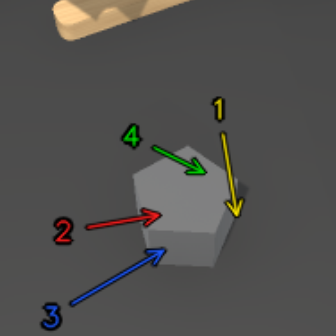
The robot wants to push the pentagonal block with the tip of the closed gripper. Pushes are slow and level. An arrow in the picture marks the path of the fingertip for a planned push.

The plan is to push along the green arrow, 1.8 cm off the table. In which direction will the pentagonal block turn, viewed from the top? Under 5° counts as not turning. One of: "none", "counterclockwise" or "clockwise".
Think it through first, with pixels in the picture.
The push goes from (154, 147) to (203, 172).
In the picture, it goes mostly right.
The center of mass is at (184, 210).
The push's line passes above the center of mass.
Pushing right, above the center of mass, turns it clockwise.
Answer: clockwise
